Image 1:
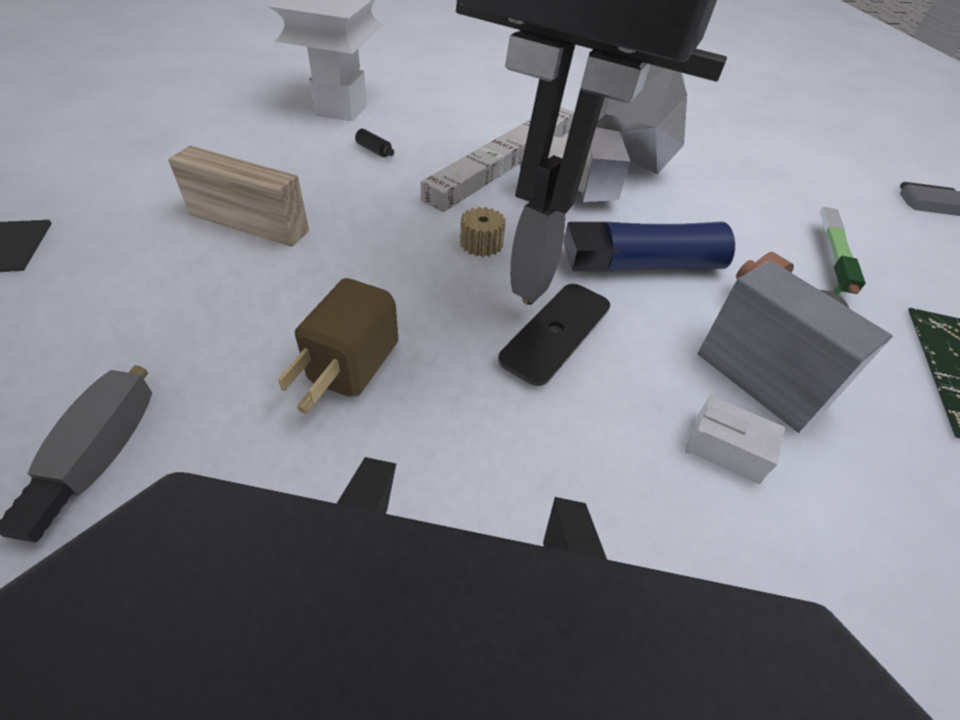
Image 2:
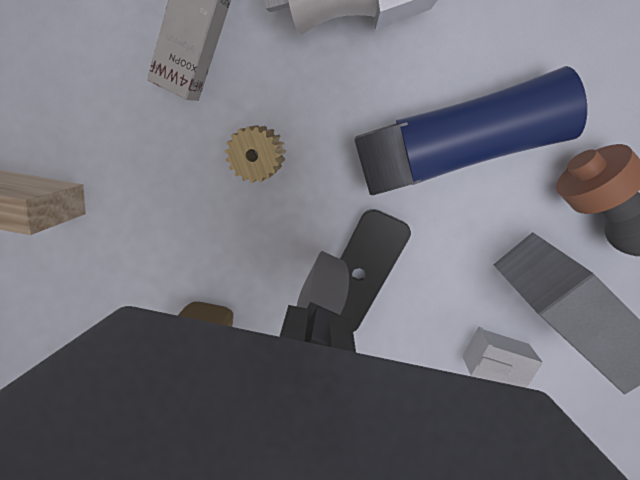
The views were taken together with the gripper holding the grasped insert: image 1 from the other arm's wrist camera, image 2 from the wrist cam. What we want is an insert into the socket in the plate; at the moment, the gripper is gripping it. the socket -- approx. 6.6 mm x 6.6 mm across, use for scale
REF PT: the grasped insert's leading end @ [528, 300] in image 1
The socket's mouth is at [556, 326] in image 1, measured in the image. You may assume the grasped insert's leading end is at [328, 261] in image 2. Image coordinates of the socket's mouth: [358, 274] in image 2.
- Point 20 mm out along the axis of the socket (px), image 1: [564, 293]
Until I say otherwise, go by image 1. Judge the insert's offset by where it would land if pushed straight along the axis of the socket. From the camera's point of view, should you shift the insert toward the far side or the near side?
The near side
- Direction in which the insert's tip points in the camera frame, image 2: [0.08, -0.32, 0.94]
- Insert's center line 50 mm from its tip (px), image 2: [318, 320]
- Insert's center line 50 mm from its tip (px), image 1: [544, 206]
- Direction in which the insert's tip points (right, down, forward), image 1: [-0.06, 0.67, 0.74]
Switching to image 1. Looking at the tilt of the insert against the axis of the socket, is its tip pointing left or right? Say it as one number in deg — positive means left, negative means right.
0
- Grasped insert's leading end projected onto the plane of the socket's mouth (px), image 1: [527, 307]
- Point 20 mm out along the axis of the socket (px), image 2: [359, 295]
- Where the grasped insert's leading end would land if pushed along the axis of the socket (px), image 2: [328, 257]
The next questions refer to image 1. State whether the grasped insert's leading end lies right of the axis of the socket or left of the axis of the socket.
Left
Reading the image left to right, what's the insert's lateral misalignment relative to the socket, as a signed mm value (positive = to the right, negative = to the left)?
-14.9 mm
